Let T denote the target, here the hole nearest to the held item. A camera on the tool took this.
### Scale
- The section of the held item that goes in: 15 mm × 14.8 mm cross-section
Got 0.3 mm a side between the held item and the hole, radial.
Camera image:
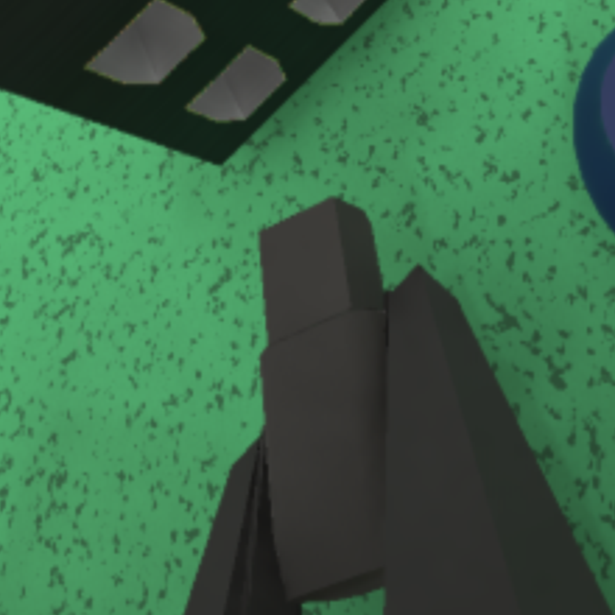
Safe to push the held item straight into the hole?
Not yet. Swing the held item's rear end 20.0 degrees right and 3.1 degrees towards the camera, pivoting on its tip. Shift the held item 1 mm left and 1 mm away from the camera. Then push it straight in.
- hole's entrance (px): (242, 88)
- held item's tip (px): (321, 224)
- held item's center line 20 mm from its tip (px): (342, 371)
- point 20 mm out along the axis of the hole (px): (287, 178)
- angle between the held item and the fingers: 39.5 degrees

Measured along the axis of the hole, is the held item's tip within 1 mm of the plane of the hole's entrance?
no
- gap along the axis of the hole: 30 mm
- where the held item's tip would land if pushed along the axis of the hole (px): (248, 82)
